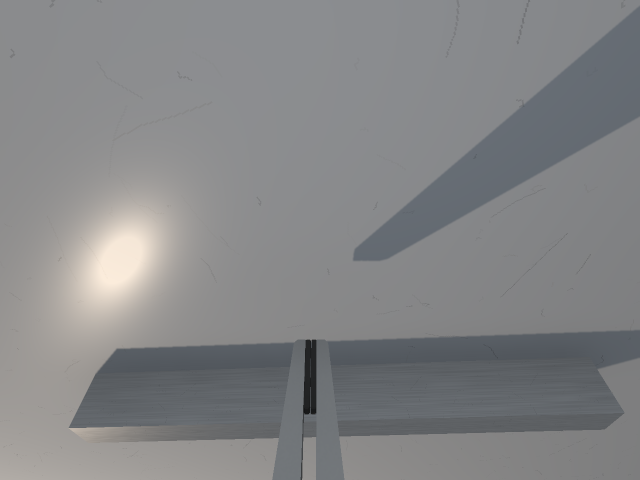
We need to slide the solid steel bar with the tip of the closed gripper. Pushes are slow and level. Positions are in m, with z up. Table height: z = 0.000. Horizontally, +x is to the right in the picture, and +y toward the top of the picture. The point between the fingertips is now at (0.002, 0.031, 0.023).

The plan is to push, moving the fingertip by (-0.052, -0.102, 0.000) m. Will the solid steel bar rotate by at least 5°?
Yes.

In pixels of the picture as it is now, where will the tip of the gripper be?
(221, 443)
